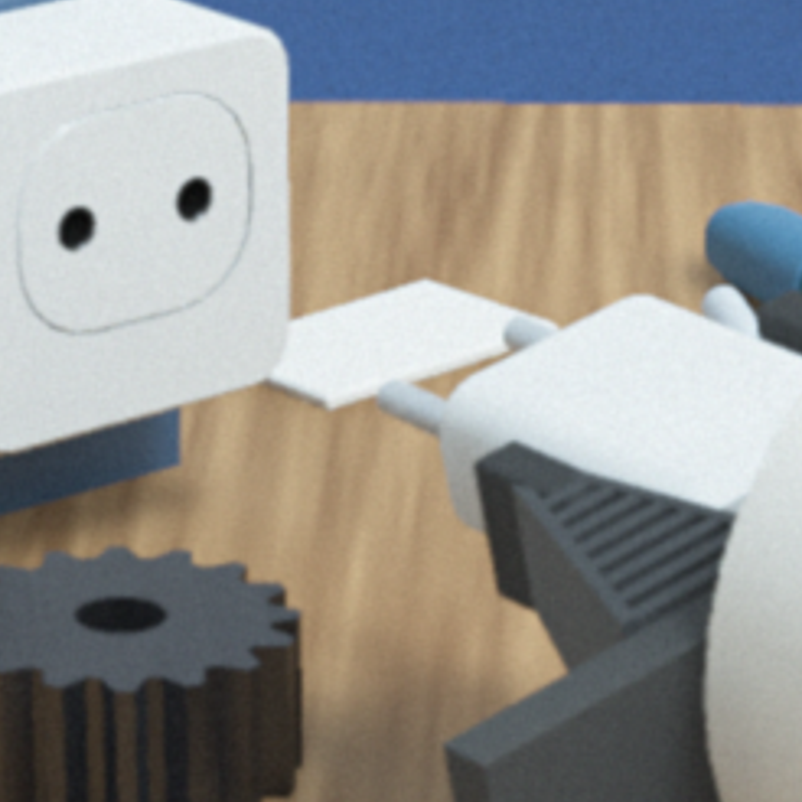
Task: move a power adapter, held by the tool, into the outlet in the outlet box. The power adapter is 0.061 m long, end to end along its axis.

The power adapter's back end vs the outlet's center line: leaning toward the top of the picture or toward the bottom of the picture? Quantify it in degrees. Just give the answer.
down, 1 degree
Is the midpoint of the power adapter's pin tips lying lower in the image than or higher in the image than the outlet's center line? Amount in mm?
lower, 2.3 mm
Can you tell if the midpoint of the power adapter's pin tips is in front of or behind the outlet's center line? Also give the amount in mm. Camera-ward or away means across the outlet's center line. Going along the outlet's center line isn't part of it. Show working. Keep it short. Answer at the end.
Tip at [451, 363], outlet at [135, 213]
Gap along the axis ≈ 57.7 mm
Pushed straight in, it lands at [161, 243]
Its miss has a component of 34.9 px away from the viewer
Scale that way ≈ 5.86 px/mm
Offset = 34.9 / 5.86 = 6.0 mm
Final answer: behind, 6.0 mm
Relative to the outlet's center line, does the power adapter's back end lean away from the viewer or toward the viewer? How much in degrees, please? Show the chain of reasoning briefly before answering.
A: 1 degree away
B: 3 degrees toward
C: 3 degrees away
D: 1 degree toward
If it were straight, the power adapter would be seen about 45° from end-on
It's seen about 42° from end-on
Its back end leans 45 - 42 = 3° toward the viewer, so its tip points away from the viewer
Final answer: B
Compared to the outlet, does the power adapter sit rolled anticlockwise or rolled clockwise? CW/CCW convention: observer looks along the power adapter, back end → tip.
anticlockwise
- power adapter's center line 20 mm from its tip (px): [560, 412]
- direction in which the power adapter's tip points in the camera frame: [-0.42, -0.24, 0.88]
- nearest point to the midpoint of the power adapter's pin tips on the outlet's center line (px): [425, 331]
